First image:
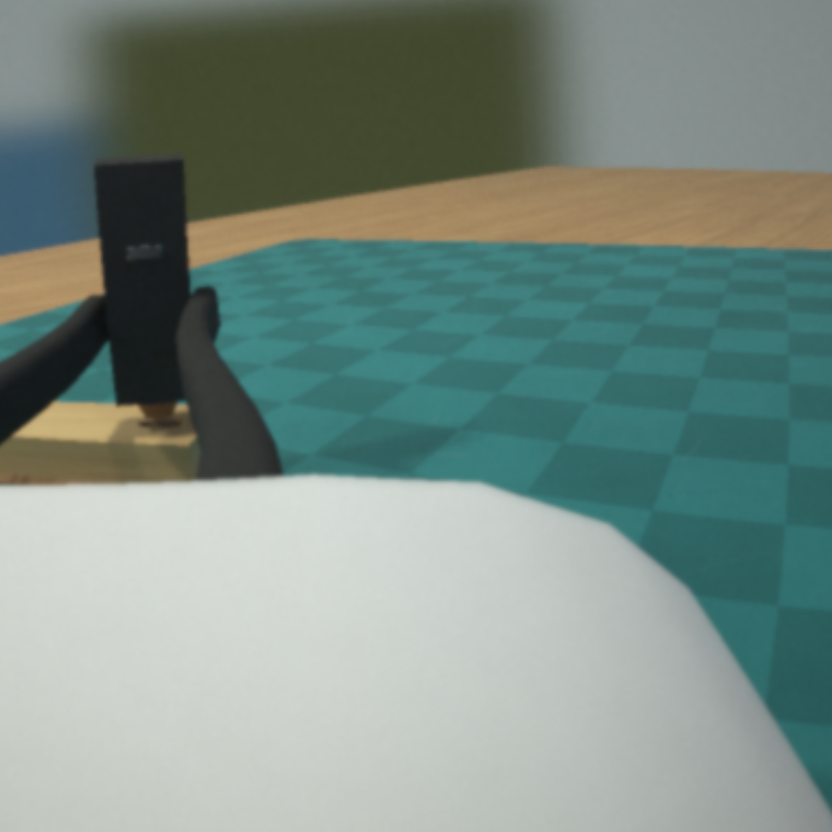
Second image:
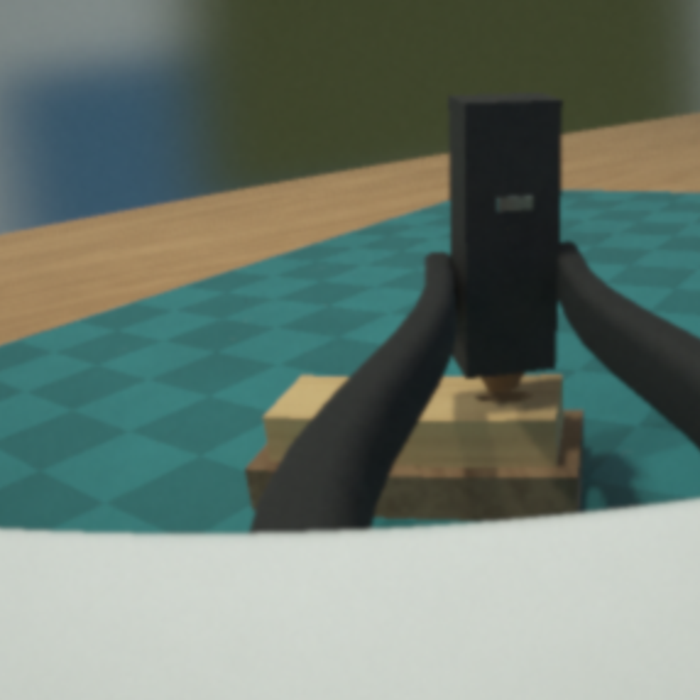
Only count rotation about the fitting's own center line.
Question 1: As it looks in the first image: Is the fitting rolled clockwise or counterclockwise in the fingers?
Counterclockwise

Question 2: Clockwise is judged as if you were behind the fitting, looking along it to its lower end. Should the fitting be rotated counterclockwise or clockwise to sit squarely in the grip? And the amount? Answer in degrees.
12 degrees clockwise
